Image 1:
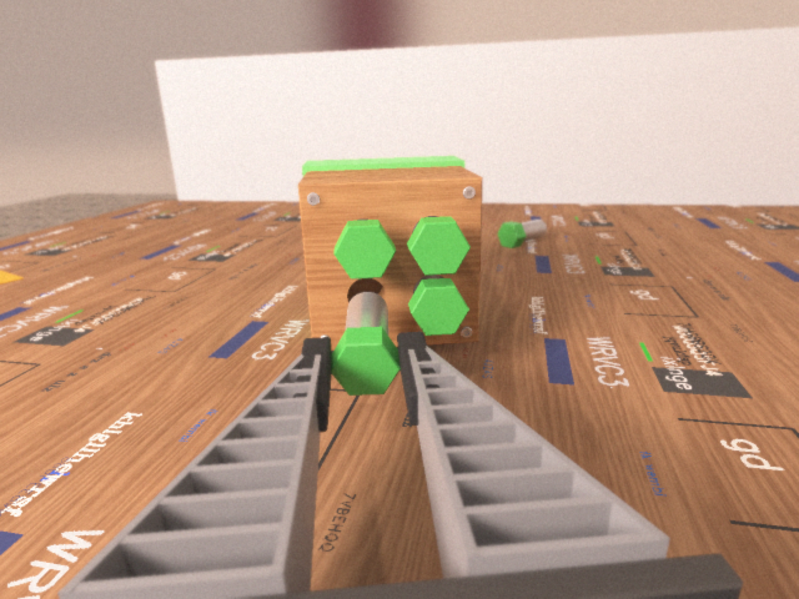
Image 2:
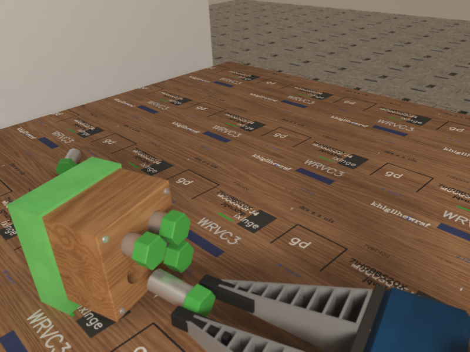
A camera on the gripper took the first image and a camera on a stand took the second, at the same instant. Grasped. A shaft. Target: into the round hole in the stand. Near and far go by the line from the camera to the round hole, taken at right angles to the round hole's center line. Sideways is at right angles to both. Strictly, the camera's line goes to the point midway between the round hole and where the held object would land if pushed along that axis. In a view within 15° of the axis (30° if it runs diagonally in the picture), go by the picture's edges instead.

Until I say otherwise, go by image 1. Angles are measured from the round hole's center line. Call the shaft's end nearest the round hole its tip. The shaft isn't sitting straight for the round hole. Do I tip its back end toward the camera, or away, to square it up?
Toward
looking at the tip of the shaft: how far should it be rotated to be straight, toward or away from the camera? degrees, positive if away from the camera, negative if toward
+7°
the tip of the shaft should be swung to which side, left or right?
left
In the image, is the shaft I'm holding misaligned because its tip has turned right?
Yes
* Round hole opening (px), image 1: [366, 296]
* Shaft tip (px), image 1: [367, 310]
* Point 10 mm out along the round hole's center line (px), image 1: [367, 304]
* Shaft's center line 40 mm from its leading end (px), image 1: [365, 369]
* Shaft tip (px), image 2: [154, 279]
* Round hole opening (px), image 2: [135, 272]
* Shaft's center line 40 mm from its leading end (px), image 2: [205, 307]
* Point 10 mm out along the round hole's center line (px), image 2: [147, 276]
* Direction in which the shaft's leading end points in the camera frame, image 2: [-0.84, -0.33, 0.42]
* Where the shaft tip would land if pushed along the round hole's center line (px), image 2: [135, 272]
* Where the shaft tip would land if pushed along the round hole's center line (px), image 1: [366, 295]
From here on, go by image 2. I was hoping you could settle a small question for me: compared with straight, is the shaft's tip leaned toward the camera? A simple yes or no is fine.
Yes
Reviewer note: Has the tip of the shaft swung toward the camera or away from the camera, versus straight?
The tip has swung 3° toward the camera.
